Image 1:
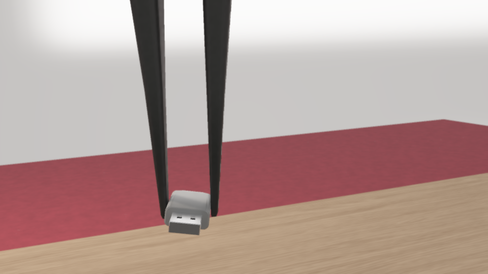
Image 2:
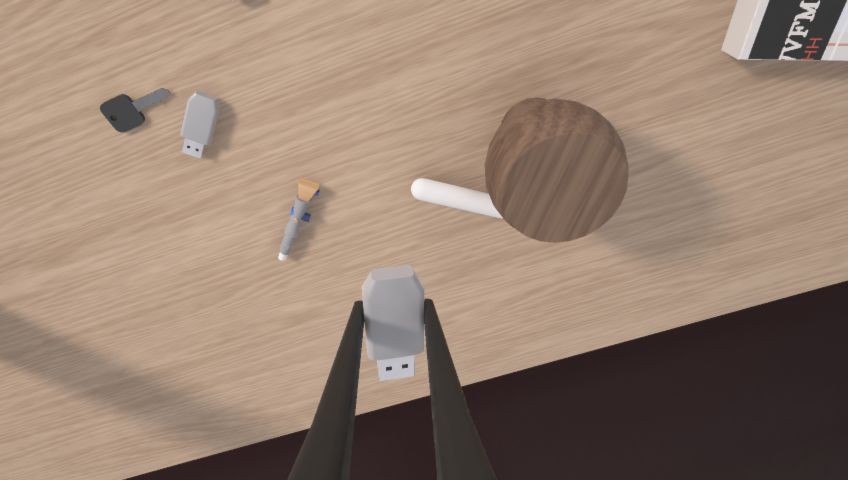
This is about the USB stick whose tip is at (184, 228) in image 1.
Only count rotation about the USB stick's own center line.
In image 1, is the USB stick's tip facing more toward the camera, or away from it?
toward

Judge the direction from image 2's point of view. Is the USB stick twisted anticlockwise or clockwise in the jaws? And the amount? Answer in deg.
anticlockwise, 9°

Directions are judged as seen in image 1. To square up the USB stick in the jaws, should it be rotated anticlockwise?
yes

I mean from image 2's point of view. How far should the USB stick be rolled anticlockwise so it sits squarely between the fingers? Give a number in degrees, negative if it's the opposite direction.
-9
